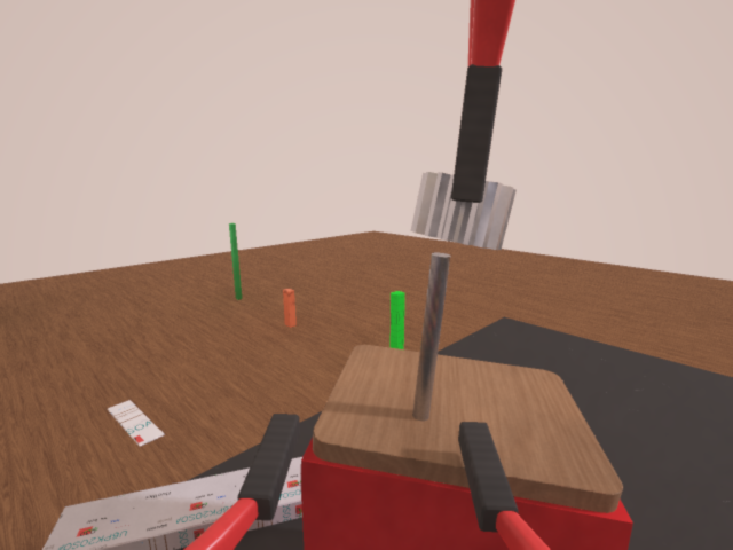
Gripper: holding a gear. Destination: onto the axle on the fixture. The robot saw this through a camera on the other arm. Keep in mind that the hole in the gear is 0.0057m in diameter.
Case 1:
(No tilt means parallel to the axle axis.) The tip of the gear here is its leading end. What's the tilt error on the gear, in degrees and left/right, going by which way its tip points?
6° left
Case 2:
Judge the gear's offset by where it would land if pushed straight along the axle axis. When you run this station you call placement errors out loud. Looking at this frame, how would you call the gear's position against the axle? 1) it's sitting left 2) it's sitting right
2
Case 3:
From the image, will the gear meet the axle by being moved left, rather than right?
Yes
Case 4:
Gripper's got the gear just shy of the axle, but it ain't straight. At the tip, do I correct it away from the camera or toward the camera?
Away
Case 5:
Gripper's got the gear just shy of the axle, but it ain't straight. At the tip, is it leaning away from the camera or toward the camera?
Toward
